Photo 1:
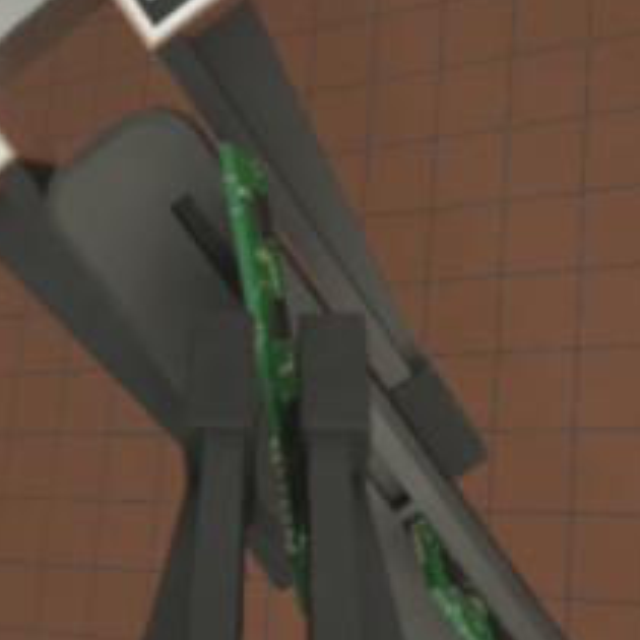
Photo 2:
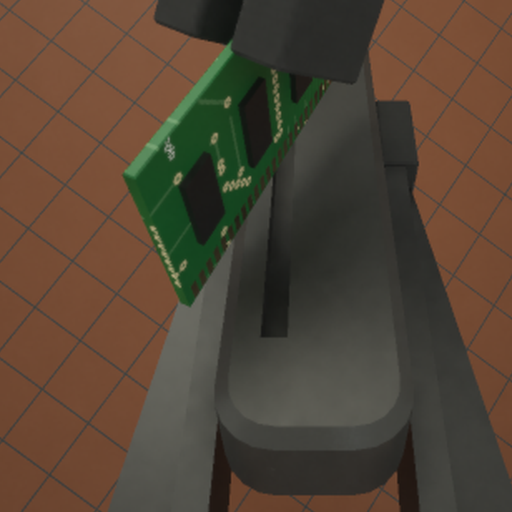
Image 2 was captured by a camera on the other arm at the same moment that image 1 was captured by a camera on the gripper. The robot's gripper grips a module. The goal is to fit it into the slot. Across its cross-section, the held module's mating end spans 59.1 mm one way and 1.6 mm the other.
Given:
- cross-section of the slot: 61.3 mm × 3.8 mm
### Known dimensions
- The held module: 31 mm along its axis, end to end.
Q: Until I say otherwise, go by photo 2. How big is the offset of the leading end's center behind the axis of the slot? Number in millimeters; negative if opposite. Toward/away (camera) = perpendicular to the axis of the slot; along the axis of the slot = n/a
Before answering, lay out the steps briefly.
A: Photo 2: leading end at [280, 156], slot at [282, 187]
Photo 1: leading end at [292, 367], slot at [295, 359]
Let g be the gap along the axis, d the offset away from photo 2's camera, and s the offset to the right in photo 2
s ≈ -0.1 mm
In photo 2 it looks 5.4 mm out along the axis: 0.73 g + 0.68 d = 5.4
In photo 1 it looks -0.6 mm across the axis (right is positive): 0.63 d - 0.78 s = -0.6
Solving: g = 8.4 mm, d = -1.1 mm
Answer: -1.1

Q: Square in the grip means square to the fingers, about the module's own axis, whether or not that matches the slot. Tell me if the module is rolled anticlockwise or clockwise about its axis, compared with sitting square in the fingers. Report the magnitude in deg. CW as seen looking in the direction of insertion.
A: 10° anticlockwise

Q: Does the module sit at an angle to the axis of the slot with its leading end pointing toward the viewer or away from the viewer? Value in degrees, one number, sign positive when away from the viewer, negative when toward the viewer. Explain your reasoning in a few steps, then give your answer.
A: Leading end at [280, 156]
10 mm back along its center line: [276, 116]
If it were straight, that would be at [278, 107]
The difference has a component of 7.6 px toward the viewer
At about 3.74 px/mm, that's 7.6 / 3.74 = 2.0 mm
Its rear end leans asin(2.0 / 10) = 12° that way, so its leading end points away from the viewer
Answer: 12

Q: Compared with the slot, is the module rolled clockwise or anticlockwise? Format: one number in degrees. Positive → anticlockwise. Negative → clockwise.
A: -25

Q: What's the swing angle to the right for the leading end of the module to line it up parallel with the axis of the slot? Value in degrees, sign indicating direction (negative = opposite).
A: -2
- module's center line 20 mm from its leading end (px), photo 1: [276, 377]
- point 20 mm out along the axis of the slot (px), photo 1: [296, 393]
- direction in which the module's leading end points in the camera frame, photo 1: [0.12, -0.12, 0.98]
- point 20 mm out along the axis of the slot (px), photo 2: [278, 94]
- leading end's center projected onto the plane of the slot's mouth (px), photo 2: [282, 192]
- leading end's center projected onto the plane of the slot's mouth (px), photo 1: [292, 353]
